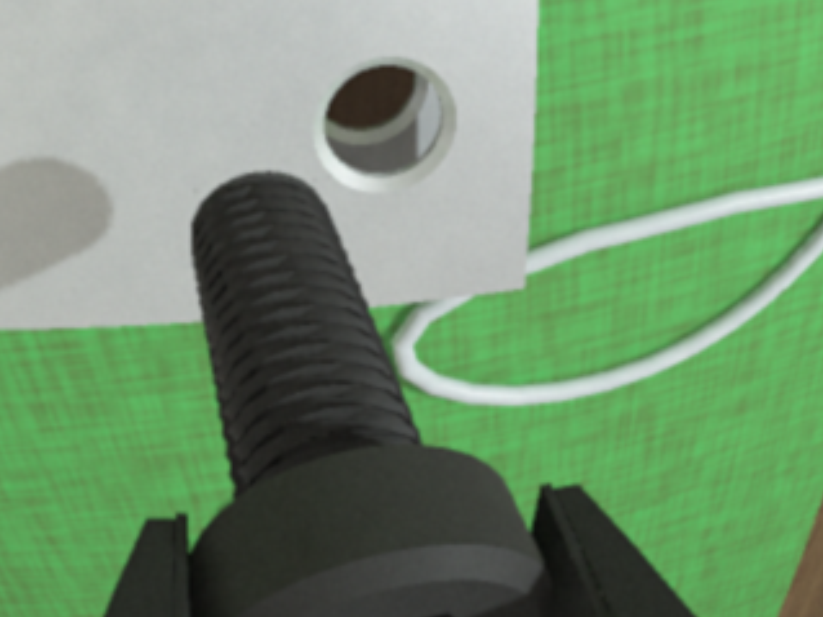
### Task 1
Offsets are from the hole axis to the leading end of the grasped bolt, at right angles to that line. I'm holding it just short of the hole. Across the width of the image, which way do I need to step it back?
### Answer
To the right.

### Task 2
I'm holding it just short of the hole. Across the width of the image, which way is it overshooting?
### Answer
To the left.

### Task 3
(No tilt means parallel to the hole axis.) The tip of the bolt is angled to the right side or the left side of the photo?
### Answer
It is angled to the left side.

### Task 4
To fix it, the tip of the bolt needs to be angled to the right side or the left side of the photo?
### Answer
It needs to be angled to the right side.

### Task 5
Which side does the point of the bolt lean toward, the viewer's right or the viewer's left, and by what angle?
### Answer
The viewer's left, 4°

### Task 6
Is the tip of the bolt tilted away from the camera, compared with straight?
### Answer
No
